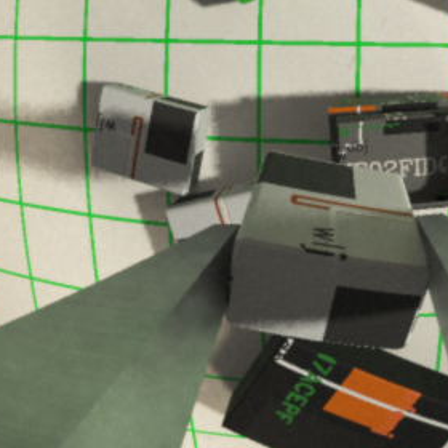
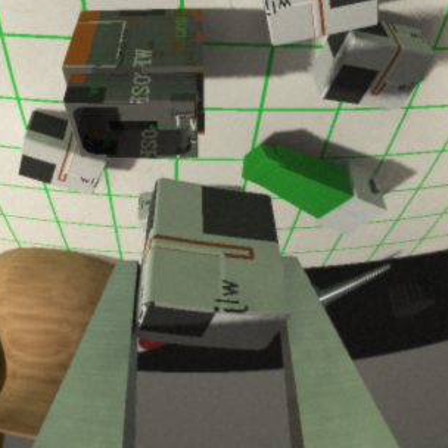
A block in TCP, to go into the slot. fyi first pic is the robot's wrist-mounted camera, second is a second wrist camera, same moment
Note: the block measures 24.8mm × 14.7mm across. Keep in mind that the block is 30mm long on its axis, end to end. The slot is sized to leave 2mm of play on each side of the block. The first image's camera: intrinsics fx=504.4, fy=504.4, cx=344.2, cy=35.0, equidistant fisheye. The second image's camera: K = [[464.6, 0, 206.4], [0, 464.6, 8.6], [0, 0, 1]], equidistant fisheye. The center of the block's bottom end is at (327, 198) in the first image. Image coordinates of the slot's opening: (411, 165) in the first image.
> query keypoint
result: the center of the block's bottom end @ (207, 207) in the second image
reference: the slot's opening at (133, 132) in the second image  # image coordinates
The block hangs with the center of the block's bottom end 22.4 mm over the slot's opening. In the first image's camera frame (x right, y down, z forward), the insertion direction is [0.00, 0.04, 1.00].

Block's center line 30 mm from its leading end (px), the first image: (325, 300)
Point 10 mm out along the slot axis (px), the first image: (417, 175)
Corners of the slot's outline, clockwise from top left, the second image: (70, 106), (189, 106), (191, 154), (84, 154)
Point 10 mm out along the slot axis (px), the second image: (129, 164)
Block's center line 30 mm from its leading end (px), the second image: (210, 329)
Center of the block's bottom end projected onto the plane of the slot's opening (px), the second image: (205, 131)
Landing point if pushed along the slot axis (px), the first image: (330, 170)
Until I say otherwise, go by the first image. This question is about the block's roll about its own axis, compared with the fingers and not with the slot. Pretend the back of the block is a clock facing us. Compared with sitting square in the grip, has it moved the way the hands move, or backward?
It has moved the way the hands move, 14.9°.
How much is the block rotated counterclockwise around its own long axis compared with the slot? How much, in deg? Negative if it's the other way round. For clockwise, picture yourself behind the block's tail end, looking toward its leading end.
-14.9
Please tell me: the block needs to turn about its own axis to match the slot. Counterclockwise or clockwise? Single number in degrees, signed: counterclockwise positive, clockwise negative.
14.9
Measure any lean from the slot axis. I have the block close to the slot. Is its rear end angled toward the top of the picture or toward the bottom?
Bottom
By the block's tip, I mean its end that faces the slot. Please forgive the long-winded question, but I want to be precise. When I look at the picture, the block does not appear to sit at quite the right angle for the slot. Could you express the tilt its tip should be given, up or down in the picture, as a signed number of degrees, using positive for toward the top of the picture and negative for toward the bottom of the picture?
-10.3°
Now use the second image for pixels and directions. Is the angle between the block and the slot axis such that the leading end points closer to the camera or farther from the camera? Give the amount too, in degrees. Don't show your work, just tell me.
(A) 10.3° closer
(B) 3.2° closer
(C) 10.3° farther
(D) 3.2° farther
C
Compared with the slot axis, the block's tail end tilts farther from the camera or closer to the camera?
Closer
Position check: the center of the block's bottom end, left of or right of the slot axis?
Right
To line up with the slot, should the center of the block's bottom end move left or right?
Left
